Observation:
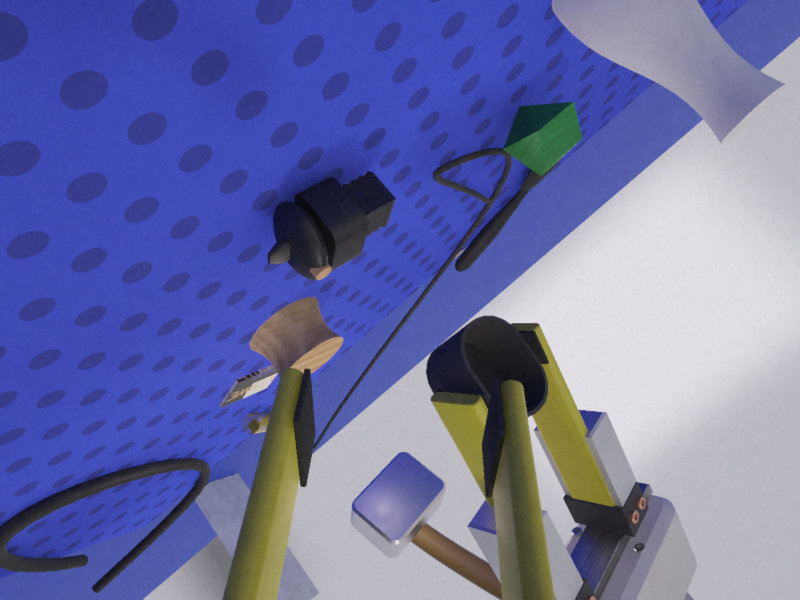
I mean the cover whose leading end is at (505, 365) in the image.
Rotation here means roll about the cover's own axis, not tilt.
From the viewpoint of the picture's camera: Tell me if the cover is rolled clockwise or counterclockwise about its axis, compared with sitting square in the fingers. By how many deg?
clockwise, 12.7 degrees
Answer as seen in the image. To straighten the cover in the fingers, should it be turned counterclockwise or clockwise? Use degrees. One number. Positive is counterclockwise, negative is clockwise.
12.7
